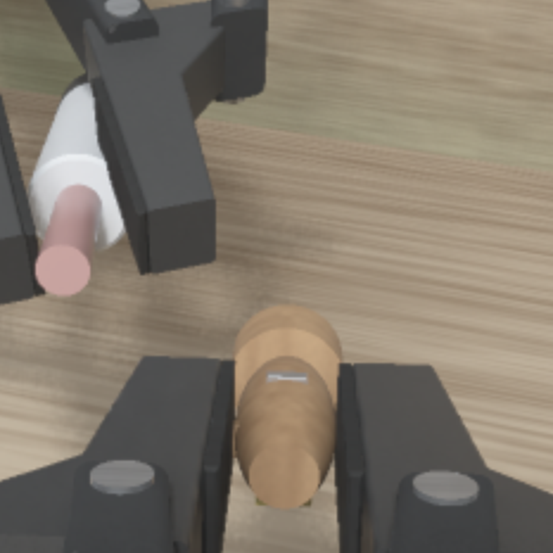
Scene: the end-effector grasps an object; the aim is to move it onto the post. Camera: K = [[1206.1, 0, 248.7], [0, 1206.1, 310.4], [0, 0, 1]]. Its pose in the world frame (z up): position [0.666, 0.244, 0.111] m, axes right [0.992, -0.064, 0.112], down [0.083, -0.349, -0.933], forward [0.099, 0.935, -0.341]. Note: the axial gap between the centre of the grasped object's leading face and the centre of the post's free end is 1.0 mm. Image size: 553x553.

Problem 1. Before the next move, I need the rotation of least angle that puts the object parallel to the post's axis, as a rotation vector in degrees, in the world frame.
[5, 0, 6]
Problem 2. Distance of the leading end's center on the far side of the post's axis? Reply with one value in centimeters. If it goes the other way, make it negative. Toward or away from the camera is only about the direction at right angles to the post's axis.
1.00
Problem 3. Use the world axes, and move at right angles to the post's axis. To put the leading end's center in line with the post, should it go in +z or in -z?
+z
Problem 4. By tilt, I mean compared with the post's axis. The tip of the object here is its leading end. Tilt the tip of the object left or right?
Left
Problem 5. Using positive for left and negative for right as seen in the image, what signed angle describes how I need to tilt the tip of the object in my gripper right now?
5°
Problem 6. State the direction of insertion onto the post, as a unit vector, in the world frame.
[0.01, 1.00, 0.05]
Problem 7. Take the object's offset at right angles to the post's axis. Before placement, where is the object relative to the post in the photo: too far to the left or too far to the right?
It's too far to the right.
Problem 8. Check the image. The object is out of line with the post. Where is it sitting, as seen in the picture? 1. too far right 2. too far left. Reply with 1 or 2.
1
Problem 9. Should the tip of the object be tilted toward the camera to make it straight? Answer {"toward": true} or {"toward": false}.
{"toward": true}
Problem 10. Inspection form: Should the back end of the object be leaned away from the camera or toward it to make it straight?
The back end should be leaned 6° away from the camera.
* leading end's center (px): (287, 355)
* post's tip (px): (62, 270)
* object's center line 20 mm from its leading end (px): (285, 422)
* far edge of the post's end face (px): (63, 295)
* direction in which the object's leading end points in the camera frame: [0.04, -0.30, 0.95]
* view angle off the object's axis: 20 degrees
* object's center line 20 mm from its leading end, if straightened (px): (302, 440)
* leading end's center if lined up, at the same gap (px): (62, 273)
